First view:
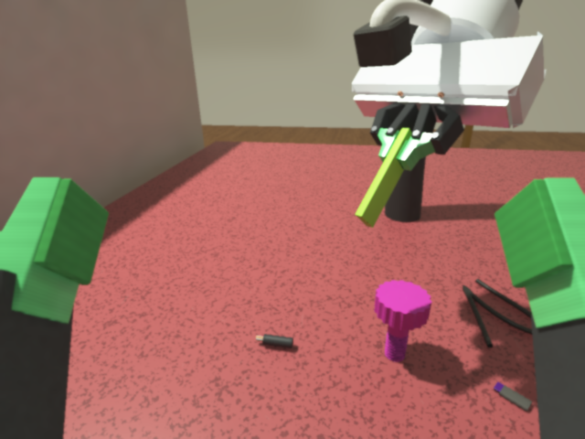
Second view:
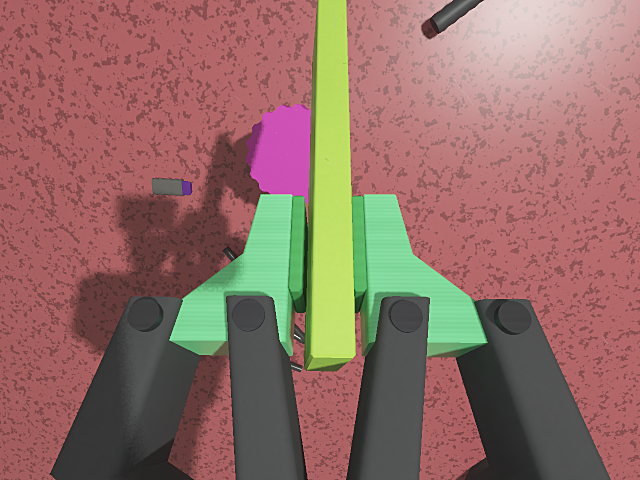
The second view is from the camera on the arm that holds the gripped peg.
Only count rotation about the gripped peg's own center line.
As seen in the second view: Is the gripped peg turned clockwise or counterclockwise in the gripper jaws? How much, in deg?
6° clockwise
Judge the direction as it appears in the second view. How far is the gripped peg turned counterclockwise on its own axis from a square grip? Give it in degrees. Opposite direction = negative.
-6
